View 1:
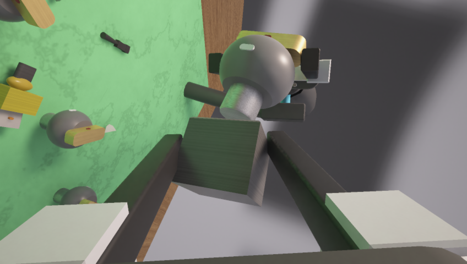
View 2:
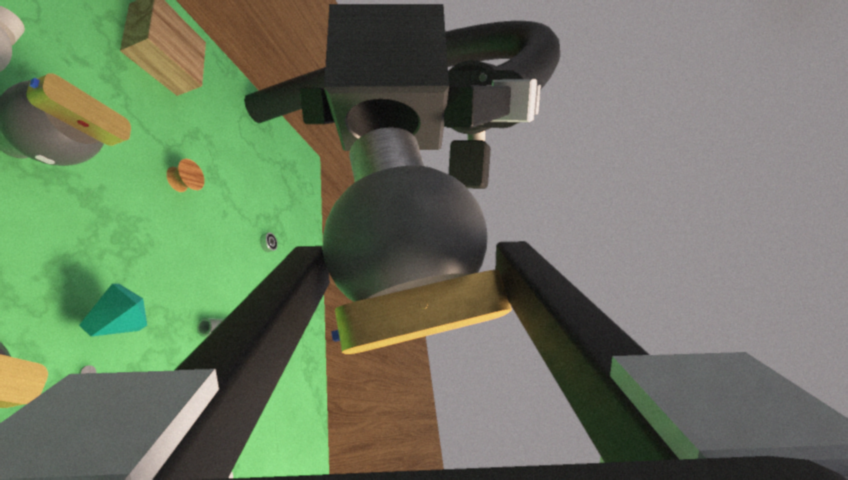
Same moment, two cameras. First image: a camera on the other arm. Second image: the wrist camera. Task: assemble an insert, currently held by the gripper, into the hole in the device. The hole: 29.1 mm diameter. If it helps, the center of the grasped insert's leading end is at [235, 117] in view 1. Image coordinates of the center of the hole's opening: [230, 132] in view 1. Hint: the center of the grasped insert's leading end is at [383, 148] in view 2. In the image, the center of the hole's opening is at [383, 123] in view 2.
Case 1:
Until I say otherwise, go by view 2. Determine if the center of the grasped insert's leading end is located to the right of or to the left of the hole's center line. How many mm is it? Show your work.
Tip at [383, 148], hole at [383, 123]
Gap along the axis ≈ 13.6 mm
Pushed straight in, it lands at [383, 118]
Its miss has a component of 0.1 px to the left
Scale that way ≈ 2.49 px/mm
Offset = 0.1 / 2.49 = 0.0 mm
Final answer: 0.0 mm
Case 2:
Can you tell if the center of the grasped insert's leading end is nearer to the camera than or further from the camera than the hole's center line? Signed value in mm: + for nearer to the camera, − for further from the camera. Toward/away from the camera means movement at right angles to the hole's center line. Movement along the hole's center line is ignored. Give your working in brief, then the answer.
View 2: tip at [383, 148], hole at [383, 123]
View 1: tip at [235, 117], hole at [230, 132]
Let g be the gap along the axis, d the offset away from view 2's camera, and s the offset to the right in view 2
s ≈ 0.0 mm
In view 2 it looks 9.1 mm out along the axis: 0.81 g + 0.59 d = 9.1
In view 1 it looks 1.5 mm across the axis (right is positive): -0.45 d + 0.89 s = 1.5
Solving: g = 13.7 mm, d = -3.3 mm
Final answer: 3.3
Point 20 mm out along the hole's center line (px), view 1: [236, 107]
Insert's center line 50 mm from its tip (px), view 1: [261, 63]
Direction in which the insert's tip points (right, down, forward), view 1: [-0.40, 0.87, -0.30]
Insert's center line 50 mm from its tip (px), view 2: [412, 269]
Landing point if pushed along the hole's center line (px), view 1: [231, 134]
